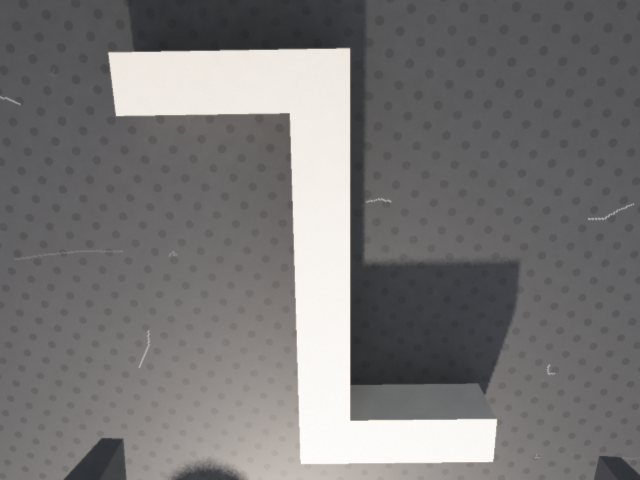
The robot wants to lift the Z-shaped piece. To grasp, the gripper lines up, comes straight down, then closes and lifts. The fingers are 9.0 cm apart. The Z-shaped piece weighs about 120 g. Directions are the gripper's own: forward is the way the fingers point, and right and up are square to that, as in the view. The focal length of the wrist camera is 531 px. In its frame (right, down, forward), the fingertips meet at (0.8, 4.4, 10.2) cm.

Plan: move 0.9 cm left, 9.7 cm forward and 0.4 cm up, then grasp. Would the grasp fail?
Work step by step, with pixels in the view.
Open fingertips: (195, 270) and (441, 279)
Their height above the table: 2.0 cm
Way in: clear.
The fingers overlap it by 0.5 cm from their tips.
Width at the pads: 1.9 cm
Once gripped, the pads press on it head-on.
Weight: about 120 g
Center of mass: (322, 268), 0.0 cm horizontally from the middle of where it's gripped
The pads can hold that.
Answer: No

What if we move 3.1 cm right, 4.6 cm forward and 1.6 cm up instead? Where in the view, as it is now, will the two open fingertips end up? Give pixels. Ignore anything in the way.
(299, 297) and (634, 310)

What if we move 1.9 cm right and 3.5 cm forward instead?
(250, 371) and (601, 384)

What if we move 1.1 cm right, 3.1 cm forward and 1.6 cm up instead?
(213, 319) and (589, 334)

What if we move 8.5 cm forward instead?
(213, 293) and (472, 303)
